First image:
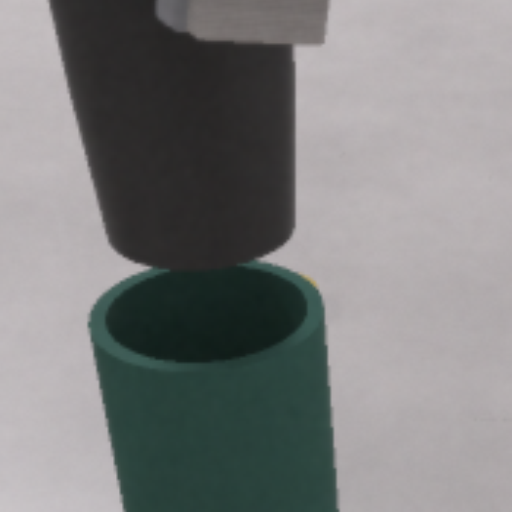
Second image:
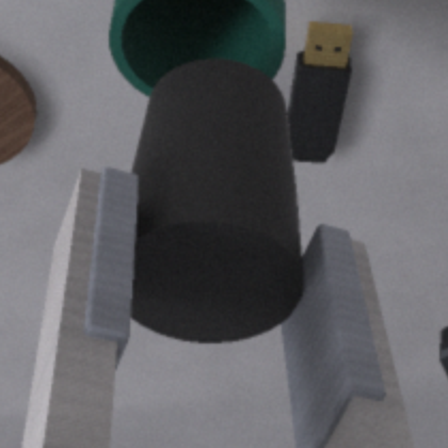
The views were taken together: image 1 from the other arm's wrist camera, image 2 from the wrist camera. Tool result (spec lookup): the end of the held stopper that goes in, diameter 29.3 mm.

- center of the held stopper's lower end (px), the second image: (217, 112)
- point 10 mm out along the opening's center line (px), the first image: (199, 251)
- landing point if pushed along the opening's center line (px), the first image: (215, 328)
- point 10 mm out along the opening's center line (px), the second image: (194, 78)

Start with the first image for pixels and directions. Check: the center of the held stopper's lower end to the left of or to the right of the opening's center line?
right

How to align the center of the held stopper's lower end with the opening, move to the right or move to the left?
left
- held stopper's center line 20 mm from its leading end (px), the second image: (213, 189)

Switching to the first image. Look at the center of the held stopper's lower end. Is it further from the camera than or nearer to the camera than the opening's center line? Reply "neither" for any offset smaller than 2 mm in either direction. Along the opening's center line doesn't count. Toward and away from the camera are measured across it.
nearer

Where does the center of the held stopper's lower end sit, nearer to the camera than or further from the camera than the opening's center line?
nearer
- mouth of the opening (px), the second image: (197, 45)
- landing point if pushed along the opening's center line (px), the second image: (220, 57)

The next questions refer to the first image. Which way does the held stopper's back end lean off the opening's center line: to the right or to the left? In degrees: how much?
0°
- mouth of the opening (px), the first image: (207, 311)
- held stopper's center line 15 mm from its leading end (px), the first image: (189, 125)
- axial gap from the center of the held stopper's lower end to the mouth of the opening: 16.3 mm
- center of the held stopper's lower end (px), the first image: (202, 227)

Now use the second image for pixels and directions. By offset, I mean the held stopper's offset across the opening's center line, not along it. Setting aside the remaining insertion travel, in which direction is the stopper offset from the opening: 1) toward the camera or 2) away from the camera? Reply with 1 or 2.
2
